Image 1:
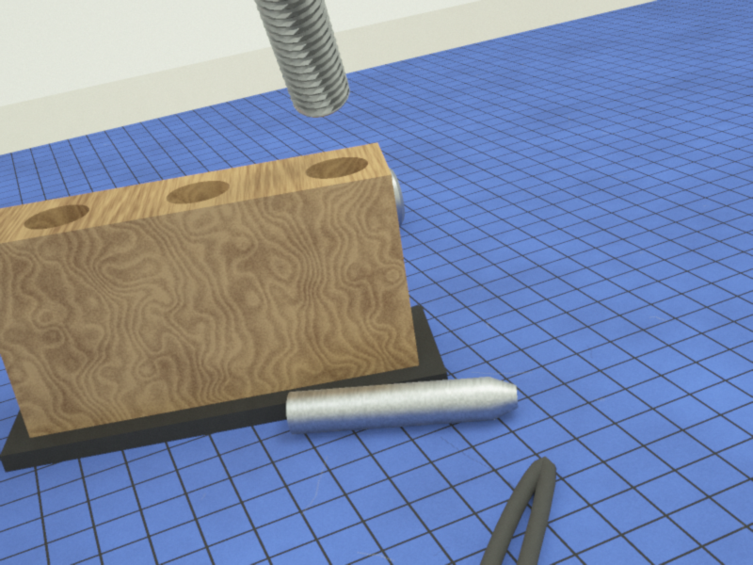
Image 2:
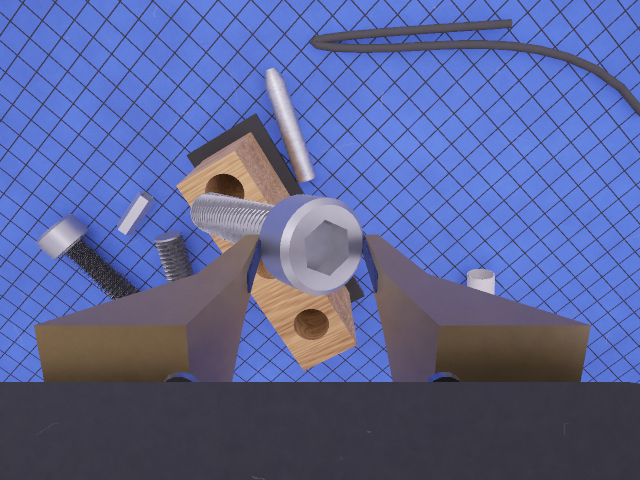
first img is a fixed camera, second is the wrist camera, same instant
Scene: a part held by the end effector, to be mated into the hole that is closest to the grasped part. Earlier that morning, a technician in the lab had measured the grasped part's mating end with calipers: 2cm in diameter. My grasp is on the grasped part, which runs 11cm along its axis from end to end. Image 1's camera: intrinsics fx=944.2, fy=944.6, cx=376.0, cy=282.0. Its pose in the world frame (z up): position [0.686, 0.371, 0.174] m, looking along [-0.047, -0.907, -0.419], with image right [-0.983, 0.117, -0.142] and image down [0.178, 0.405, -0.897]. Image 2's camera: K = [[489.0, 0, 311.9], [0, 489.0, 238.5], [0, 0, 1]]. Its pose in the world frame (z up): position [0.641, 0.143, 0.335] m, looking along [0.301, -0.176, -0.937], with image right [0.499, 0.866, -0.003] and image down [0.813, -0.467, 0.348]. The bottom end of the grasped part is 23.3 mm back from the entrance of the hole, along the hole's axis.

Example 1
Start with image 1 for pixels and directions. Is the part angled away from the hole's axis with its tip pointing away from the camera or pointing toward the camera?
Away

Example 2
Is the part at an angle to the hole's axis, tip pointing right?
Yes

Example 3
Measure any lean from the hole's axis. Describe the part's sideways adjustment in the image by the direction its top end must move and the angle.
Right, 6°

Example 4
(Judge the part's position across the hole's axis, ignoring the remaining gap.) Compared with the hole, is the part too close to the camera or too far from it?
Too far
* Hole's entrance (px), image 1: (336, 167)
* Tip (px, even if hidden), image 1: (321, 96)
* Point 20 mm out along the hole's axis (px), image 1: (326, 109)
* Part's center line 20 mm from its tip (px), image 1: (307, 52)
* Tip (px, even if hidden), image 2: (208, 211)
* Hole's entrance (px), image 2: (224, 193)
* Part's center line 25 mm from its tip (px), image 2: (227, 217)
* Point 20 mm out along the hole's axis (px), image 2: (218, 203)
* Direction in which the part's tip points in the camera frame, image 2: [-0.51, -0.15, 0.85]
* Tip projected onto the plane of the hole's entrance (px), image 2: (217, 199)
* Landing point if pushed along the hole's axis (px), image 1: (332, 163)
